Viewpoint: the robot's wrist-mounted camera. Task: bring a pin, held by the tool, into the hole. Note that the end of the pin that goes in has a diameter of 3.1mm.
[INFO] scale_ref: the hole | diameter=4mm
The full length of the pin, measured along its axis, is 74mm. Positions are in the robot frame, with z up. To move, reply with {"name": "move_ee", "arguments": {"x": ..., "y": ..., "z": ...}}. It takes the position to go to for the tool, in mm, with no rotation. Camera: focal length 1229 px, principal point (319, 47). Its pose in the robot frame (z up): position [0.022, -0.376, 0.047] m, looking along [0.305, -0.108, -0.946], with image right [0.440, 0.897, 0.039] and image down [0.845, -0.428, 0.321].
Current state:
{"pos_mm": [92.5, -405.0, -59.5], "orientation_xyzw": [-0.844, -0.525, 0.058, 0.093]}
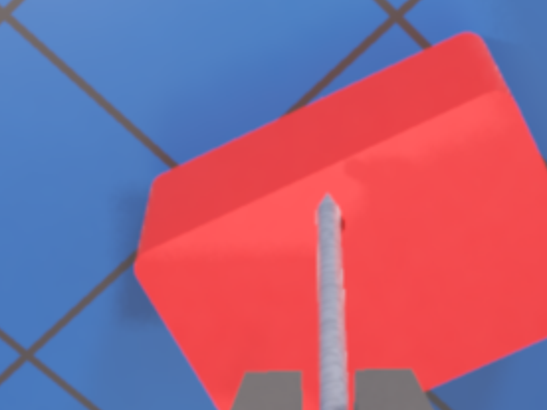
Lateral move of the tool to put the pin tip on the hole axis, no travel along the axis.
{"name": "move_ee", "arguments": {"x": 103.2, "y": -408.8, "z": -59.5}}
